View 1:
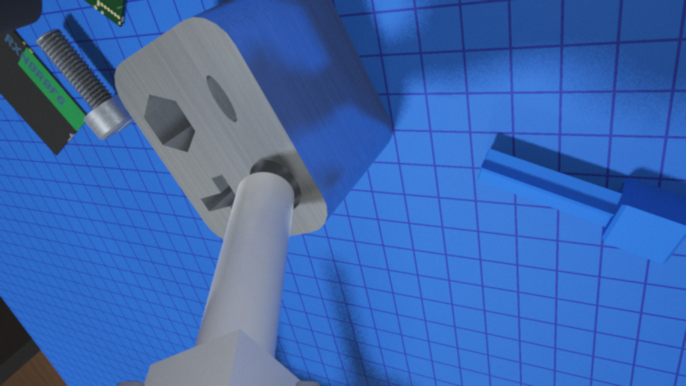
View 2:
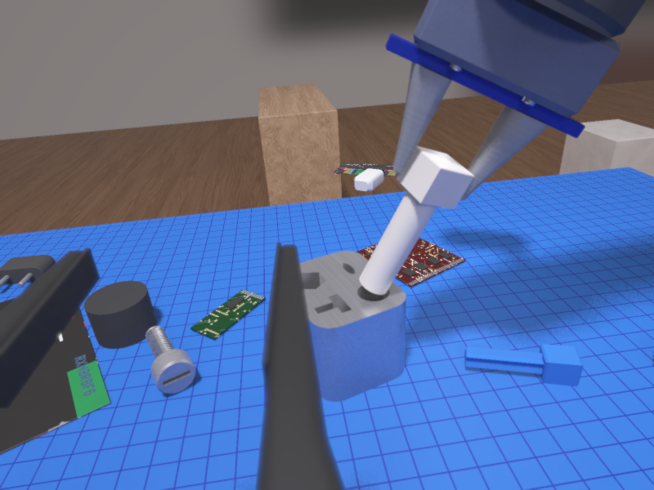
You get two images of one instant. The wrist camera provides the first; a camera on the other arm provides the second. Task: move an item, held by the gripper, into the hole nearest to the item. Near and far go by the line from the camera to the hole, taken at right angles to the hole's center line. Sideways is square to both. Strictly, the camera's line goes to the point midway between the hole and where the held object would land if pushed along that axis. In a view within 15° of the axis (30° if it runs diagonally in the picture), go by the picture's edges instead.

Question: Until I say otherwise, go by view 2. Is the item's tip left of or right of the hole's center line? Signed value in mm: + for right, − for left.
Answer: 0.0

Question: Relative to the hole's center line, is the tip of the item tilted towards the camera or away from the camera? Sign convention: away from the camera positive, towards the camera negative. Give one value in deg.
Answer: 1

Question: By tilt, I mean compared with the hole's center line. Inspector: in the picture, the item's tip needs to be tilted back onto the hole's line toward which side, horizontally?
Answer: Right

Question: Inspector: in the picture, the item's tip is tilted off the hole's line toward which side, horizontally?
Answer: Left
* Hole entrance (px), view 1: (275,186)
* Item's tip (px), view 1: (265,195)
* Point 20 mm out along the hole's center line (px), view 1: (235,225)
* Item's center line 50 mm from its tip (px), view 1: (237,339)
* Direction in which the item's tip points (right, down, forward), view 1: [0.00, -0.61, 0.79]
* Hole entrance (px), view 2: (373,291)
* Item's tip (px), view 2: (373,284)
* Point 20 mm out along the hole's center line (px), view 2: (372,260)
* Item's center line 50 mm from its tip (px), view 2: (416,208)
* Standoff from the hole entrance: 5.0 mm
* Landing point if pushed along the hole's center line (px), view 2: (373,291)
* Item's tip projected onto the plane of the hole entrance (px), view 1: (275,186)

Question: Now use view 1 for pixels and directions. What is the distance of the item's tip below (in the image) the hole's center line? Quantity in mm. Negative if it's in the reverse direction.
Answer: 0.0
